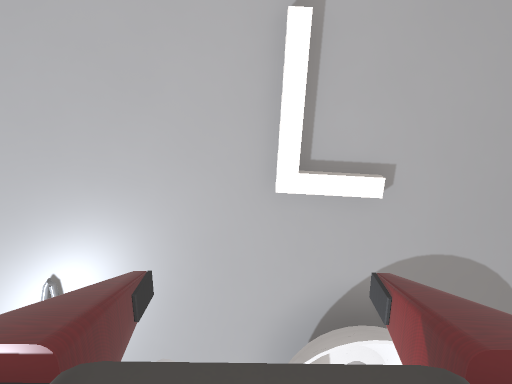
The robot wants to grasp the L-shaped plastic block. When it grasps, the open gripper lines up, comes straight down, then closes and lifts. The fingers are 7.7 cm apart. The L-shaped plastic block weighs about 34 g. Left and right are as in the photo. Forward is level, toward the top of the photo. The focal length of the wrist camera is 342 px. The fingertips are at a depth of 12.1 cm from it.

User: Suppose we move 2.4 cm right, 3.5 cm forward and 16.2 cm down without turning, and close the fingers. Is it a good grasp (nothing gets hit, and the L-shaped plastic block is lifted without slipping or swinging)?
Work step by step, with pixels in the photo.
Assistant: Open fingertips: (243, 136) and (341, 136)
Their height above the table: 0.4 cm
Way in: clear.
The fingers overlap it by 0.7 cm from their tips.
Width at the pads: 1.6 cm
Once gripped, the pads press on it head-on.
Weight: about 34 g
Center of mass: (308, 133), 1.4 cm horizontally from the middle of where it's gripped
The pads can hold that.
Answer: Yes.

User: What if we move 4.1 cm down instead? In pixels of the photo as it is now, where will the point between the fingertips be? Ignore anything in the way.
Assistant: (261, 238)

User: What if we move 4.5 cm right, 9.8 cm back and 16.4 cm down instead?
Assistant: (311, 286)

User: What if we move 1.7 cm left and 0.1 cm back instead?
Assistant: (213, 286)

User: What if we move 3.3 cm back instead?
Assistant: (260, 361)

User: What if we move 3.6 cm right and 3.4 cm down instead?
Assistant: (341, 244)

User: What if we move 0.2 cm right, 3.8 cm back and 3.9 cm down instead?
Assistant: (265, 312)
